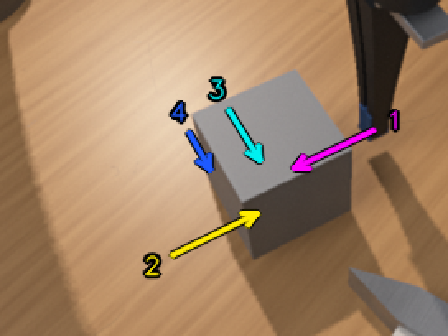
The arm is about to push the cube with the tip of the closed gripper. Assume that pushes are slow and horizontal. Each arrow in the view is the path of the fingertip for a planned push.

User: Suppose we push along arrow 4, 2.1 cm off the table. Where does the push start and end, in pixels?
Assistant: From (189, 132) to (210, 169)

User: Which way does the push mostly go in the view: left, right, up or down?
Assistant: down

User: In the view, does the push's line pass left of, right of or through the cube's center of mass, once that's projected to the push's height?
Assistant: Left of it

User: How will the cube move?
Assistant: It slides, and turns counterclockwise by about 15° (seen from above).
